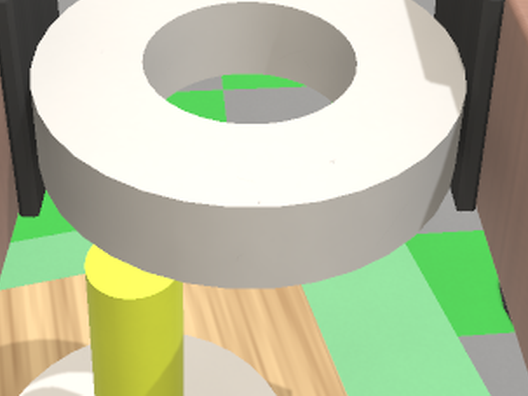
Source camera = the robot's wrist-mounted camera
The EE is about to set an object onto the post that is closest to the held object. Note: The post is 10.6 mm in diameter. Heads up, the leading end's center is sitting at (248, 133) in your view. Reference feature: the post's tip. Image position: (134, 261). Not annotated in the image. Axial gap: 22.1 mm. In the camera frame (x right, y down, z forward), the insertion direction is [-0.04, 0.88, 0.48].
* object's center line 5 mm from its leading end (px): (249, 89)
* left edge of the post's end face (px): (84, 262)
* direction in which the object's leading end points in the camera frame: [-0.03, 0.88, 0.48]
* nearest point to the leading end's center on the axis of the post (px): (127, 97)
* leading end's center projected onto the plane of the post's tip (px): (243, 299)
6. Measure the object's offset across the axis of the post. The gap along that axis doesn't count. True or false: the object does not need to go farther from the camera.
False
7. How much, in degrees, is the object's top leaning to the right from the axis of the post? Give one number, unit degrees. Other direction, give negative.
0
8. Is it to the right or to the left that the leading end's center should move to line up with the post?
left
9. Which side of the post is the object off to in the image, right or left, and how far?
Right, 11.6 mm
